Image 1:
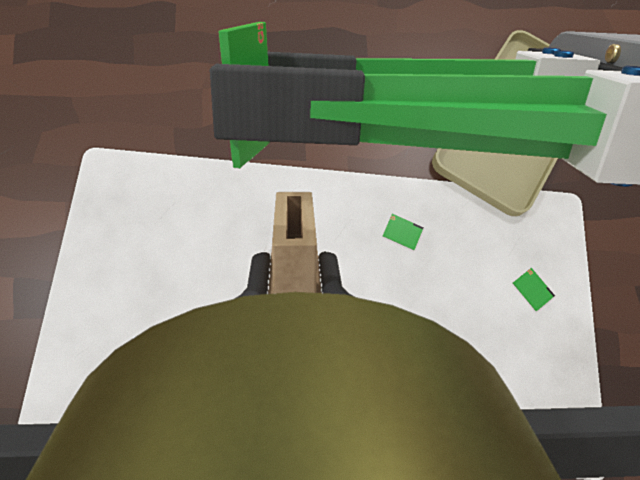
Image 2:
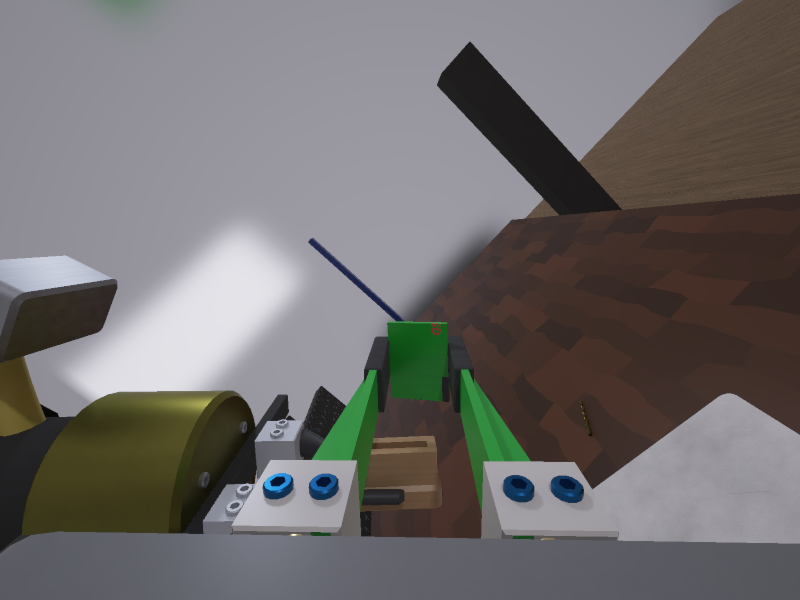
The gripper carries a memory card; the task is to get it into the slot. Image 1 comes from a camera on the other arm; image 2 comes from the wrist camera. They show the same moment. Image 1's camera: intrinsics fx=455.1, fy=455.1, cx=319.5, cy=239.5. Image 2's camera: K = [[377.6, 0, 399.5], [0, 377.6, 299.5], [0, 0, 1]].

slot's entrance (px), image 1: (294, 215)
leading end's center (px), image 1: (254, 153)
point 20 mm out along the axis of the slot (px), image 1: (293, 142)
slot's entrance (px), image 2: (393, 445)
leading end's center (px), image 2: (420, 398)
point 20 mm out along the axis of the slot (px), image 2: (391, 396)
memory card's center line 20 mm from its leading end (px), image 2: (418, 351)
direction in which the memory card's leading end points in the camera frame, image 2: [0.05, 0.98, 0.17]
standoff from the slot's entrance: 13.4 mm
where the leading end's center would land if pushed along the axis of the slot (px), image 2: (421, 428)
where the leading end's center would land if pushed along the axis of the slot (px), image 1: (256, 198)
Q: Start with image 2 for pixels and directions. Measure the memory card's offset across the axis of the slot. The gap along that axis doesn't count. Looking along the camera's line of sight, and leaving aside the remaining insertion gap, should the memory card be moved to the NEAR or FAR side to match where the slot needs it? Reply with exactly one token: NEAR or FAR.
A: NEAR
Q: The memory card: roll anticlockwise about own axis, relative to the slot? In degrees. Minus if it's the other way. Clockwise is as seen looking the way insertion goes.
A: -17.6
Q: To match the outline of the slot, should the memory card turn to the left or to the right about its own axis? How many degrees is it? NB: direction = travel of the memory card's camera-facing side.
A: 17.6° right
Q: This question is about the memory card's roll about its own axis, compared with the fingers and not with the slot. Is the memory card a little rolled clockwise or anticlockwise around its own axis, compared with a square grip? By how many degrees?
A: 14.1° clockwise
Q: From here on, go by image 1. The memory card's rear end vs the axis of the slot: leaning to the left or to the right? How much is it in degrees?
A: 1.4° left
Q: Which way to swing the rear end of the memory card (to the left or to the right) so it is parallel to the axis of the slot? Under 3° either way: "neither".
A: neither
